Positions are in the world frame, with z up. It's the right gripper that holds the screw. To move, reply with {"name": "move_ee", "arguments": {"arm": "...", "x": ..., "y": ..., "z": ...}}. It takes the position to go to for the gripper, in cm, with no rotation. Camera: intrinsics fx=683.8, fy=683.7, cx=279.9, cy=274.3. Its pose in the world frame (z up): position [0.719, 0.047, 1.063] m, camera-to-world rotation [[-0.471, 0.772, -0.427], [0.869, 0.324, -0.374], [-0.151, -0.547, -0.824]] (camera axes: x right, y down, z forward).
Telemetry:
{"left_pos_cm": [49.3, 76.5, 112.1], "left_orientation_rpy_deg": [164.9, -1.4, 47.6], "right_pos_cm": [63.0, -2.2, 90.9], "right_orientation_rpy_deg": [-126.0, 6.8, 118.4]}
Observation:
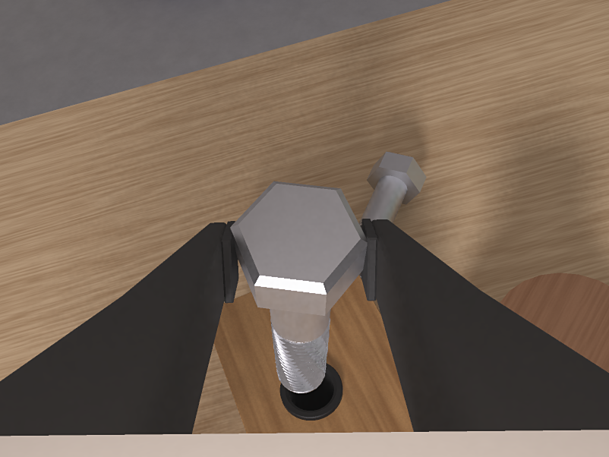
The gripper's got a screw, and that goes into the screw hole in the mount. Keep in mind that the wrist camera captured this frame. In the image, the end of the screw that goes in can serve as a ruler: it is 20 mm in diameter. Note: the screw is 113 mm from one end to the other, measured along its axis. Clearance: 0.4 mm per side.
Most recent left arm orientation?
[164.9, -1.4, 47.6]

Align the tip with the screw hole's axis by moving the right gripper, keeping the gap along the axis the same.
{"name": "move_ee", "arguments": {"arm": "right", "x": 62.3, "y": -2.5, "z": 90.9}}

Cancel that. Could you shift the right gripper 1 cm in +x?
{"name": "move_ee", "arguments": {"arm": "right", "x": 64.0, "y": -2.2, "z": 90.9}}
